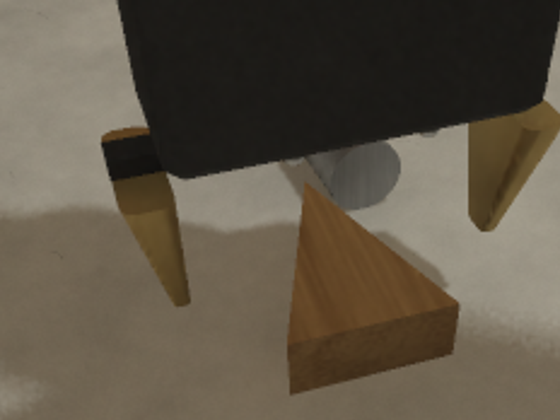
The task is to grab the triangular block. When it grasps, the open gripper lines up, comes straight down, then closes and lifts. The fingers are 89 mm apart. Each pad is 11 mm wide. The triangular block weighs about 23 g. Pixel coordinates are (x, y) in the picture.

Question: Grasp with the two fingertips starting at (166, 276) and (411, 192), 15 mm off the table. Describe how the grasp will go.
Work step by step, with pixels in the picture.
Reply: Way in: clear.
The fingers overlap it by 7 mm from their tips.
Width at the pads: 14 mm
Once gripped, the pads press on it about 20° from head-on.
Weight: about 23 g
Center of mass: (348, 295), 31 mm horizontally from the middle of where it's gripped
The pads can hold that.
Answer: It's held firmly, and lifts cleanly.
